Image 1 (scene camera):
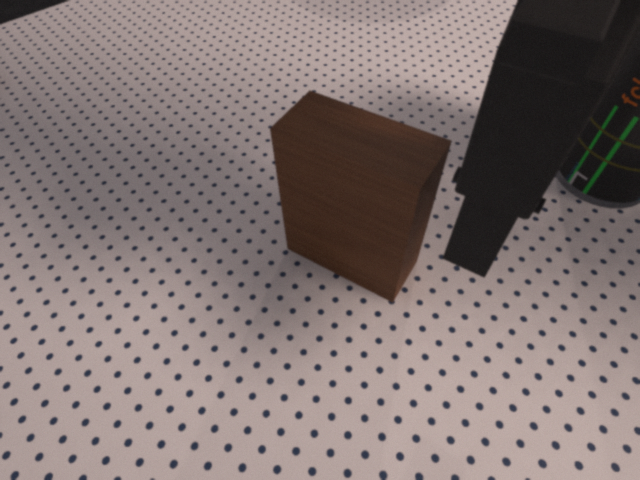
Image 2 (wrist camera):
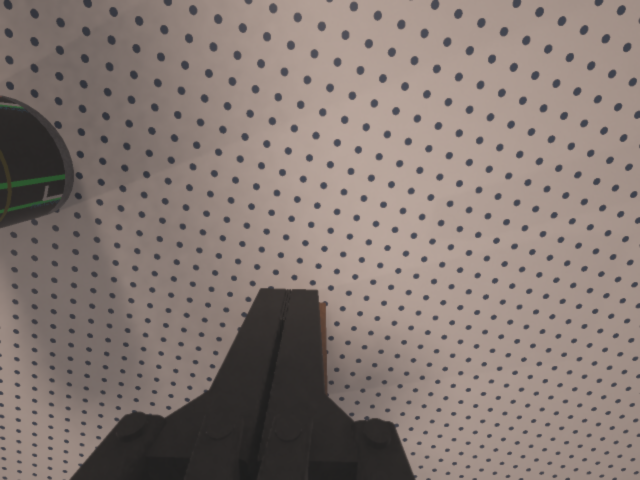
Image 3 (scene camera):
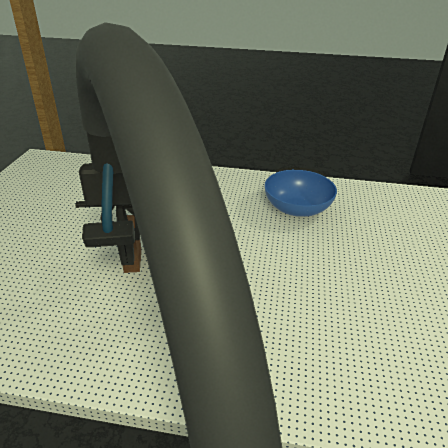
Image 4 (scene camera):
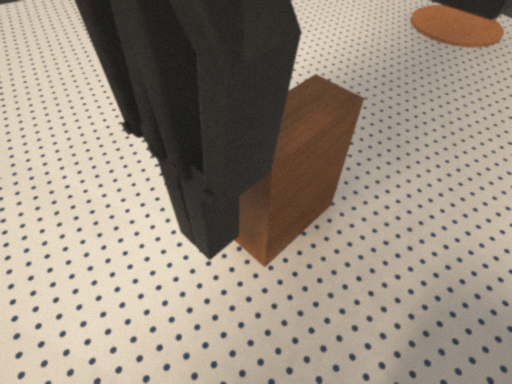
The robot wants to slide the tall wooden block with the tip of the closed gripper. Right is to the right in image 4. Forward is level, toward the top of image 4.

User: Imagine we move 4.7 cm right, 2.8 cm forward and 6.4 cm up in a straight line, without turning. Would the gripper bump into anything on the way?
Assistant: Yes
